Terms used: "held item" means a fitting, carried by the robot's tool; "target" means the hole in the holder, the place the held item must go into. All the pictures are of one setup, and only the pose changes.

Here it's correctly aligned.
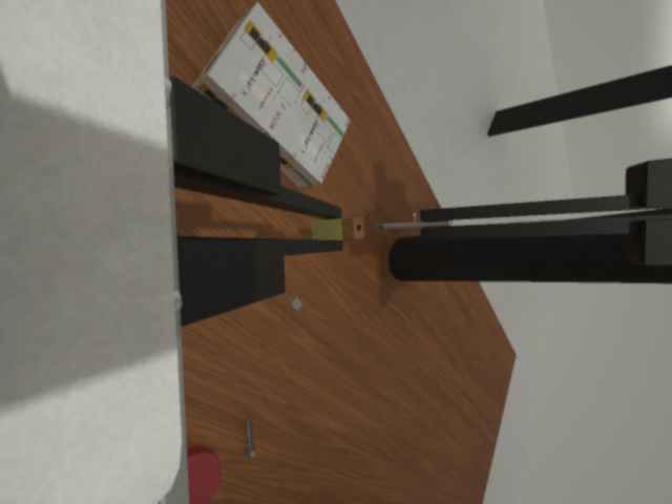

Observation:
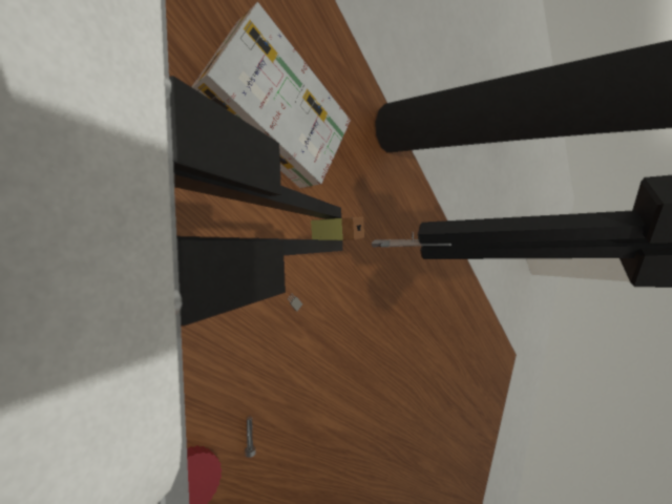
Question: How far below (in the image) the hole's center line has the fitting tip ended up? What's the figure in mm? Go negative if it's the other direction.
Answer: 8.4
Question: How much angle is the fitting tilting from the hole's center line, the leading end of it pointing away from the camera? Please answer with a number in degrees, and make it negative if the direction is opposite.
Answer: 0.0
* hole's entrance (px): (358, 228)
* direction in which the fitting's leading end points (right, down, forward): [-0.90, 0.02, 0.43]

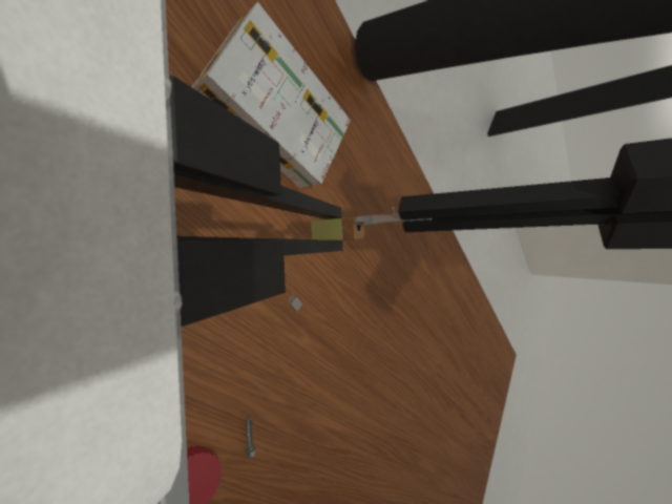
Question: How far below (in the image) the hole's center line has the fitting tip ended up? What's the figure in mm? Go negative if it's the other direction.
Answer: -3.5
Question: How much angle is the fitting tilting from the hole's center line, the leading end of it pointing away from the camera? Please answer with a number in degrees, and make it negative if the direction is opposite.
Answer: 0.3
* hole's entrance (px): (358, 228)
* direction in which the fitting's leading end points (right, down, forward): [-0.90, 0.04, 0.44]

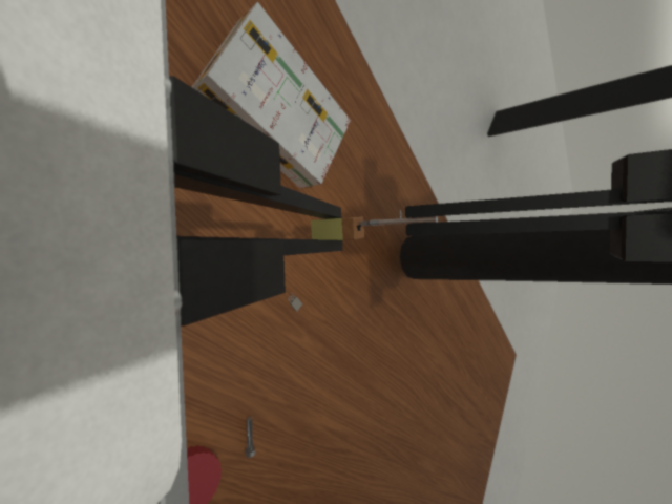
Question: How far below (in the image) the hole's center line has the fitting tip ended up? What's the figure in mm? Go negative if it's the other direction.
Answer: -2.1
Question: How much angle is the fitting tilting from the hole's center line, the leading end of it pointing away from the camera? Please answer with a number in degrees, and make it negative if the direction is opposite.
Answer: -0.8
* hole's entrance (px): (358, 228)
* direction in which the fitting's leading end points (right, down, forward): [-0.91, 0.02, 0.42]

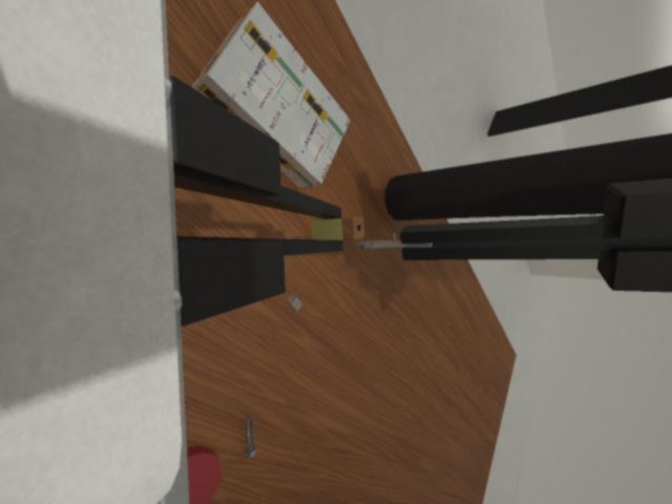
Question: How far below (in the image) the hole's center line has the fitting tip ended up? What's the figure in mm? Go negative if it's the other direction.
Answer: 8.8
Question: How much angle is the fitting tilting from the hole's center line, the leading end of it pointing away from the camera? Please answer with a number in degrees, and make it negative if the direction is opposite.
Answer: 1.7
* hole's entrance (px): (358, 228)
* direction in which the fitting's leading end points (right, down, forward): [-0.89, 0.02, 0.46]

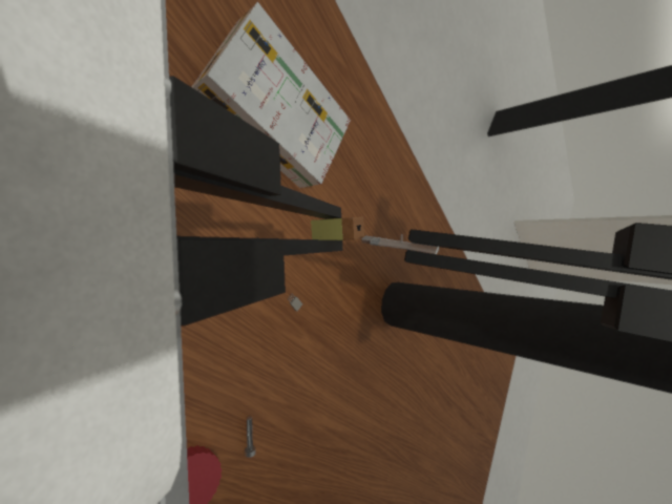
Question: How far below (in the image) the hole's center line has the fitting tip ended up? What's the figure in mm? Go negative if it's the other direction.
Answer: 6.0
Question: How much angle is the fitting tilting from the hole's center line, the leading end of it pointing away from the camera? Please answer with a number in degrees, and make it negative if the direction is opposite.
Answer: 2.3
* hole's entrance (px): (358, 228)
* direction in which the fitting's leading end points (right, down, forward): [-0.88, -0.15, 0.45]
